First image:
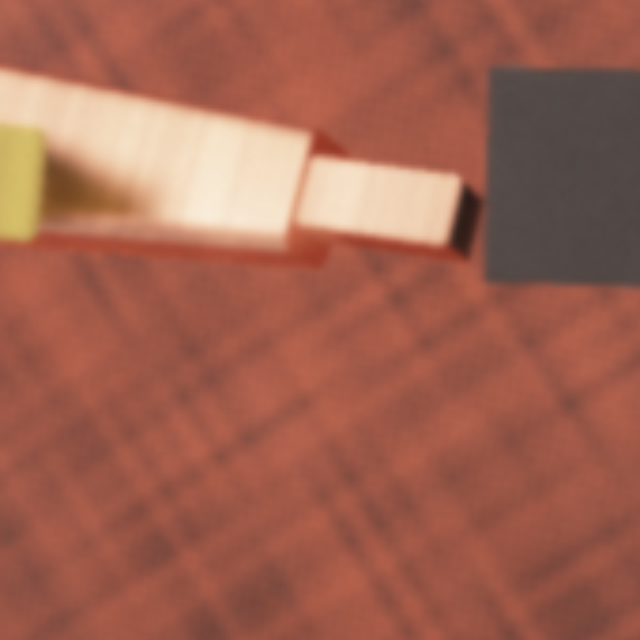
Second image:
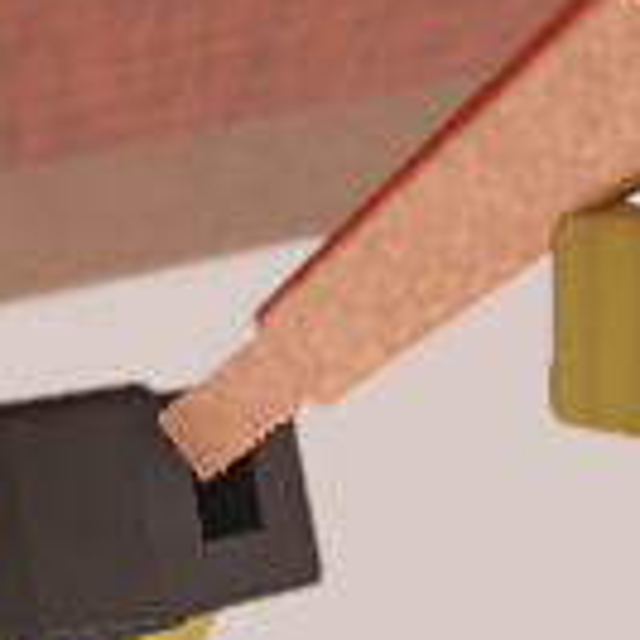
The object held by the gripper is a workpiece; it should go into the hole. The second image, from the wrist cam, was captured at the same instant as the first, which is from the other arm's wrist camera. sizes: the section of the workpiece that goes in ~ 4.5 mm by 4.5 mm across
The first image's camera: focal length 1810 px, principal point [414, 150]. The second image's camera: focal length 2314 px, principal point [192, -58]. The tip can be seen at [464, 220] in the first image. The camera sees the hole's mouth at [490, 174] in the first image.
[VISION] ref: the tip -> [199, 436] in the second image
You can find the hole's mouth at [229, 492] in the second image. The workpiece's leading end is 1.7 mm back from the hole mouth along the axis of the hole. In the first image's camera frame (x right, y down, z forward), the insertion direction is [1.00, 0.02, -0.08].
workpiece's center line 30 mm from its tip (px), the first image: [87, 167]
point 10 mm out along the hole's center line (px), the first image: [332, 171]
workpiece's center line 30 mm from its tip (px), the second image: [553, 147]
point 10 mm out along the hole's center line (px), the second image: [346, 471]
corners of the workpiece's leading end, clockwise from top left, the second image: [155, 418], [197, 391], [243, 454], [202, 483]
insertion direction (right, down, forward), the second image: [-0.64, 0.28, 0.71]
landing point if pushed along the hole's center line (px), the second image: [180, 440]
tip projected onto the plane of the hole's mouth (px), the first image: [491, 221]
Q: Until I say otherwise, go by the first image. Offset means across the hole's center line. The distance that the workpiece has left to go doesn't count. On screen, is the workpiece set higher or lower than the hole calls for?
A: lower
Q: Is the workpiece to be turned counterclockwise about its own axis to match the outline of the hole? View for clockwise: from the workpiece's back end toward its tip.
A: no
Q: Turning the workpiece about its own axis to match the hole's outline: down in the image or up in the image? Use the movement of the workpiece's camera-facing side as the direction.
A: down
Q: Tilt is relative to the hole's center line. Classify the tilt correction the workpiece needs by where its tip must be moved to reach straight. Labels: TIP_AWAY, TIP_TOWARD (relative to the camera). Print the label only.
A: TIP_AWAY
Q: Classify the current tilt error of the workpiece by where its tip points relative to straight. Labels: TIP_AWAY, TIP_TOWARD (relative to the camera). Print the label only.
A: TIP_TOWARD
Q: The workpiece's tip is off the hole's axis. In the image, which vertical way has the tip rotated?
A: Down
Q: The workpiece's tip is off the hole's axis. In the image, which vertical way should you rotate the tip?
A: Up
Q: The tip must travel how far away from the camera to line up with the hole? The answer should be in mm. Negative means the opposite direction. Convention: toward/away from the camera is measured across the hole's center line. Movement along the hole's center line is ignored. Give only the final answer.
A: -3.5
